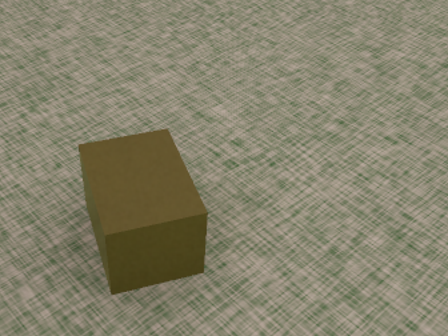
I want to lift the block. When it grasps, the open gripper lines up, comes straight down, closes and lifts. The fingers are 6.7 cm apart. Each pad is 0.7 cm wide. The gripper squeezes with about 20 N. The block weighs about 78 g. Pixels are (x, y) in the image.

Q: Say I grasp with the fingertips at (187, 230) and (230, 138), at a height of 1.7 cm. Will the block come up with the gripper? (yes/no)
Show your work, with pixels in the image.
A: Way in: a finger hits the block at (195, 198).
Answer: no
